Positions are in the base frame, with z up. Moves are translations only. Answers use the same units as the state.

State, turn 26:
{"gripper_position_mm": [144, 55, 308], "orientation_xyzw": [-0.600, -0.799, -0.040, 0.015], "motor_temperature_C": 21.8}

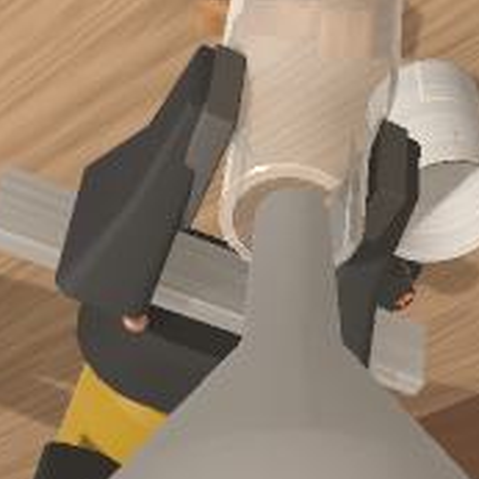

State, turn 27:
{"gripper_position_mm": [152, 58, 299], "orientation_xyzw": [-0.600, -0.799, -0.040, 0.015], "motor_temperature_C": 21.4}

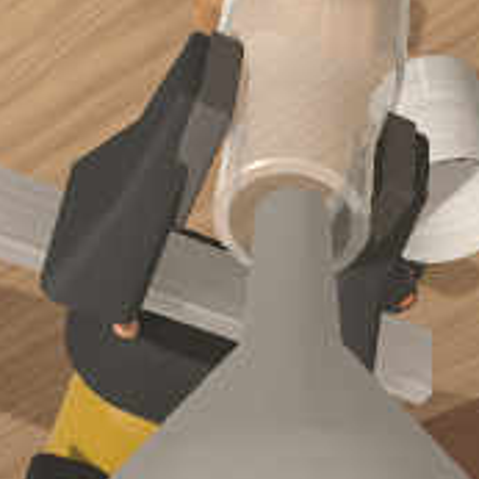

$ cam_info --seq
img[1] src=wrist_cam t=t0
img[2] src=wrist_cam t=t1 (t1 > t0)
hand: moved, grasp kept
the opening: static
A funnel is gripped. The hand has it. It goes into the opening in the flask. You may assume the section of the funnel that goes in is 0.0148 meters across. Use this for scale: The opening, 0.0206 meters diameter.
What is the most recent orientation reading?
[-0.600, -0.799, -0.040, 0.015]
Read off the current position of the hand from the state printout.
[152, 58, 299]
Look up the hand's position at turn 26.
[144, 55, 308]
